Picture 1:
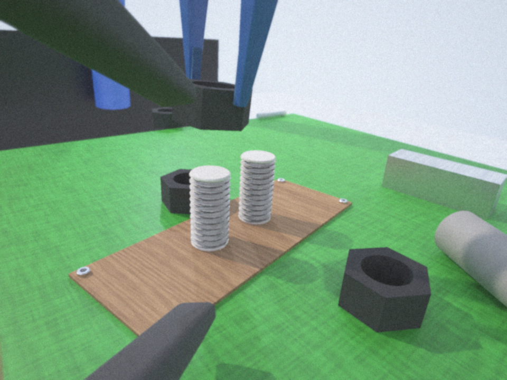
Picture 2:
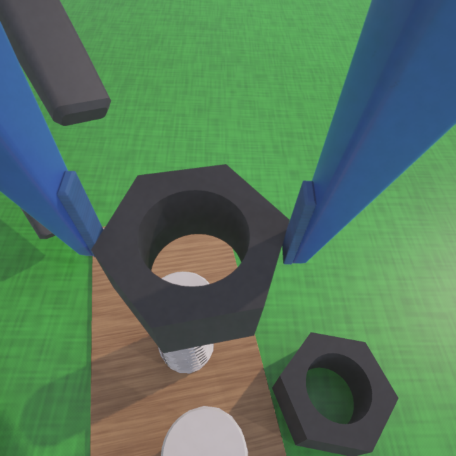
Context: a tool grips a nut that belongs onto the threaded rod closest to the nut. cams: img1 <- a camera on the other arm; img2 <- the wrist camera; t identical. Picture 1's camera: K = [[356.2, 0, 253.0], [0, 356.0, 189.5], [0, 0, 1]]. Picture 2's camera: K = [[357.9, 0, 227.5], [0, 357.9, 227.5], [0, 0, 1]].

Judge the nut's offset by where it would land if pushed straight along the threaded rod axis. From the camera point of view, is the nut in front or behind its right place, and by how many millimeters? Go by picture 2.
In front, 5.3 mm

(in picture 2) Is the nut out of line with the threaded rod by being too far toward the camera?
Yes

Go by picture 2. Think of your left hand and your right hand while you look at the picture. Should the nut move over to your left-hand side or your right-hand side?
It should move over to the left-hand side.

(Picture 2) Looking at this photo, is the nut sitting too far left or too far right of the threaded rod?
It's sitting too far right.

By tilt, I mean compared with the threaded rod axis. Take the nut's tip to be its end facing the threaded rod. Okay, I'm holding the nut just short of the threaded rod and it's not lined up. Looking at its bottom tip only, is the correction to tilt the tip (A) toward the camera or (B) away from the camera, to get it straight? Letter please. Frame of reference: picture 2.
A

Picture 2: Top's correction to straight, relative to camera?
4° away from the camera.

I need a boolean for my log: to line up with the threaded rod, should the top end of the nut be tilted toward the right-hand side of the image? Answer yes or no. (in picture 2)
yes

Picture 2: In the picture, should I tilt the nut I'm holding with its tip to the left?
Yes

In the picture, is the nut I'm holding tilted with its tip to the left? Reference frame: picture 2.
No
